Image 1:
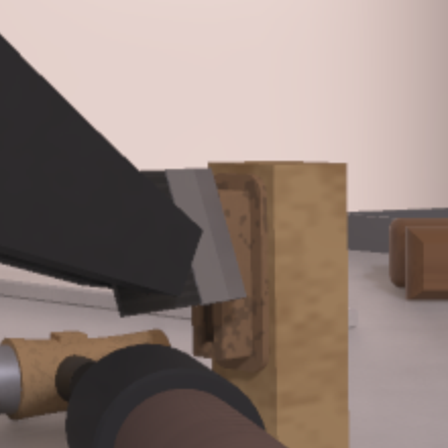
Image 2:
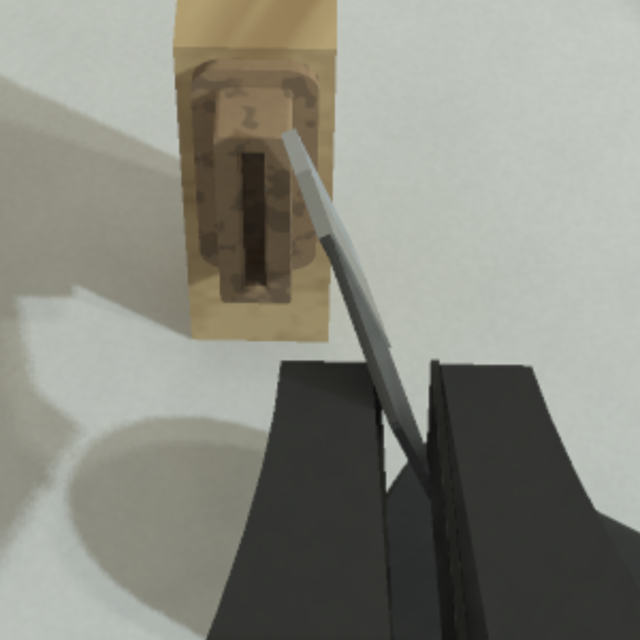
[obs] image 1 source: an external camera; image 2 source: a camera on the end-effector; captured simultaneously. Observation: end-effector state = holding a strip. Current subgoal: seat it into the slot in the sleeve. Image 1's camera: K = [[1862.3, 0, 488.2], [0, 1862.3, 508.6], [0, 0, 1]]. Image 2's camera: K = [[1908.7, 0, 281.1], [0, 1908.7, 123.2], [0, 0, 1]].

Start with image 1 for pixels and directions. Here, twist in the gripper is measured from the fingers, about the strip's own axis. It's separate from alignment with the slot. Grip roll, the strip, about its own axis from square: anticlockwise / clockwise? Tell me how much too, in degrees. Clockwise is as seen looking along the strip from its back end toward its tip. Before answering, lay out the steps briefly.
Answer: Across its tip, its midline runs from (207, 168) to (243, 298)
Square in the fingers, that would run from (224, 166) to (226, 300)
So it's rolled about 17° anticlockwise
=> Anticlockwise, 17 deg
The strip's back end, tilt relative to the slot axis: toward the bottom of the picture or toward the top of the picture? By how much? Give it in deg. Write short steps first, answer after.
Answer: Tip at (225, 233)
10 mm back along its center line: (180, 237)
If it were straight, that would be at (162, 237)
The difference has a component of 1.8 px toward the bottom of the picture
At about 8.51 px/mm, that's 1.8 / 8.51 = 0.2 mm
Its back end leans asin(0.2 / 10) = 1° that way, so its tip points toward the top of the picture
=> Down, 1 deg
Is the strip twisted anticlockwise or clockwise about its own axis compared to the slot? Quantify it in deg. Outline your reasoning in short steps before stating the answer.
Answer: Across its tip, its midline runs from (207, 168) to (243, 298)
Matched to the slot, that would run from (224, 166) to (226, 300)
So it's rolled about 17° anticlockwise
=> Anticlockwise, 17 deg
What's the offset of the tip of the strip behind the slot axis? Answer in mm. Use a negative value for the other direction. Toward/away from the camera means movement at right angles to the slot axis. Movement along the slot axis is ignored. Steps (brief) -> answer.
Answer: Image 1: tip at (225, 233), slot at (205, 275)
Image 2: tip at (318, 192), slot at (254, 224)
Let g be the gap along the axis, d the offset away from image 1's camera, and s the offset downward in image 1
s ≈ -5.0 mm
In image 1 it looks -2.9 mm out along the axis: 0.76 g + 0.66 d + 0.01 s = -2.9
In image 2 it looks 4.8 mm across the axis (right is positive): -0.99 d + 0.15 s = 4.8
Solving: g = 1.1 mm, d = -5.6 mm
=> -5.6
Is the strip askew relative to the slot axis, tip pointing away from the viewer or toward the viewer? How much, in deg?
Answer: Away, 17 deg
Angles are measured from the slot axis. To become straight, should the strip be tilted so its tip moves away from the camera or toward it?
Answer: It should be tilted so its tip moves toward the camera.
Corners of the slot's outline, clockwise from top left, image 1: (199, 207), (209, 207), (212, 343), (202, 341)
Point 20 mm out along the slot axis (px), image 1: (77, 286)
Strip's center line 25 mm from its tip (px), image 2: (419, 468)
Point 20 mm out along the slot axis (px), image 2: (243, 444)
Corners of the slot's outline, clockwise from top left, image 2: (240, 155), (264, 155), (266, 289), (244, 288)
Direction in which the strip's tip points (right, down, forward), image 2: [-0.26, -0.72, 0.64]
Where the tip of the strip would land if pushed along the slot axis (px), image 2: (319, 181)
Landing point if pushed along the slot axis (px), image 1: (232, 233)
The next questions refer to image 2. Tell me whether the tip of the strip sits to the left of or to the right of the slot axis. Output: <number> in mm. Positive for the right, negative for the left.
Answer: 4.9
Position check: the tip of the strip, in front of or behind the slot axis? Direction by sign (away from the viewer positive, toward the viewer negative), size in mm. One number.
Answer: -5.7
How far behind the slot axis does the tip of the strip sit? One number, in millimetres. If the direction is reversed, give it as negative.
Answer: -5.7
